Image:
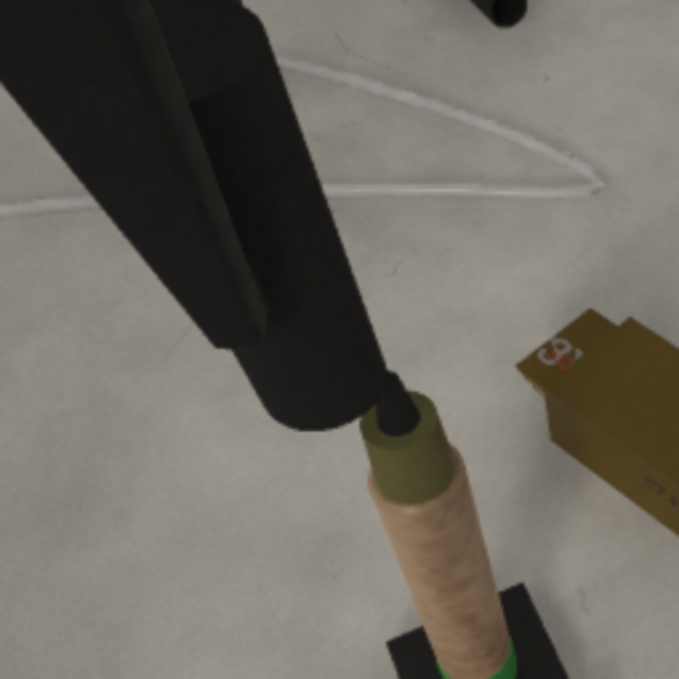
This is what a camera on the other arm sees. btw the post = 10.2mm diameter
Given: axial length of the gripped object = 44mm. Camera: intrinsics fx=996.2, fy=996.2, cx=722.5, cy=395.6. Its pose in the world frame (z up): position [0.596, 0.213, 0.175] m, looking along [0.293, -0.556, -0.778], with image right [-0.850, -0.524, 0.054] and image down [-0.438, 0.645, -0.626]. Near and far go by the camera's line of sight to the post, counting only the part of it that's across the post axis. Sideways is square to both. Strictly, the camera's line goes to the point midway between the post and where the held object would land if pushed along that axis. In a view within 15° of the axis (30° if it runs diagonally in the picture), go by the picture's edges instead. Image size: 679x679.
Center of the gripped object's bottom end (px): (324, 382)
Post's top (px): (386, 380)
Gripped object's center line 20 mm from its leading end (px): (270, 263)
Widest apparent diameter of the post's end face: 28 px
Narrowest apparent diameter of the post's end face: 20 px
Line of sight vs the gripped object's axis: 39 degrees
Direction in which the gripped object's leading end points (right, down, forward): [-0.06, 0.57, 0.82]

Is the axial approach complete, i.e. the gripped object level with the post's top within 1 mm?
Yes
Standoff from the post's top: 0.1 cm
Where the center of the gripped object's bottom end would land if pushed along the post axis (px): (326, 385)

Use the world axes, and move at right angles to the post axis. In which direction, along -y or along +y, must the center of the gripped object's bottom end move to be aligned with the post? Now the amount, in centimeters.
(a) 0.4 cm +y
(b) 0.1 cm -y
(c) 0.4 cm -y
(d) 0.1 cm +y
c

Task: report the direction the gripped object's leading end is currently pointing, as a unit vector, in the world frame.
[0.05, -0.06, -1.00]

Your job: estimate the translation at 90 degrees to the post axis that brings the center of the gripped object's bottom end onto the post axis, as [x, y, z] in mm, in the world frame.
[-5.0, -4.3, 0.0]

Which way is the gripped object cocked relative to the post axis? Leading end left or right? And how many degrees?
1 degree right

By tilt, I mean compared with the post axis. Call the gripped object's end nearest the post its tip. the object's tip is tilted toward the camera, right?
no

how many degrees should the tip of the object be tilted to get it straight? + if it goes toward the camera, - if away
+4°

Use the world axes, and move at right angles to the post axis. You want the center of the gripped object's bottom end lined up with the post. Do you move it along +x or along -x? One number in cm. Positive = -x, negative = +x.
+0.5
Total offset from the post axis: 0.7 cm
